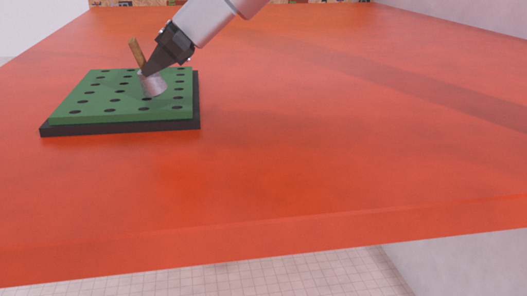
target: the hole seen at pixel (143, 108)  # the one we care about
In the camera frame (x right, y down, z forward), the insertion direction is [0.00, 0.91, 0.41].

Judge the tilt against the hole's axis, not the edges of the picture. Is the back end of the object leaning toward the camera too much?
Yes

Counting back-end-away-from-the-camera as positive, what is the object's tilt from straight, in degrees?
-8 degrees

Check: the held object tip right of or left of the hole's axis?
right

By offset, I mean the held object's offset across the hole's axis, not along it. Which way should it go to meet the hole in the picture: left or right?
Left

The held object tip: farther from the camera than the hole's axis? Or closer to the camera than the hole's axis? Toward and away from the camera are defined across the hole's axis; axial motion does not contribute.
farther

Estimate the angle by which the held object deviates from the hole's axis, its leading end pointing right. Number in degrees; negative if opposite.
+18

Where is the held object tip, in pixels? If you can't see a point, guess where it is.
[157, 94]

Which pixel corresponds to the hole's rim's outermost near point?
[143, 110]

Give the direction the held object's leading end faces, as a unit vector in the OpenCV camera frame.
[0.26, 0.78, 0.57]

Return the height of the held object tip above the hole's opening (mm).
7.2 mm

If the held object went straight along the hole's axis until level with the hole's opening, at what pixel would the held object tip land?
[158, 101]

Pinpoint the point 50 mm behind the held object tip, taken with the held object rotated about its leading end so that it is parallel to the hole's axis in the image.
[152, 44]
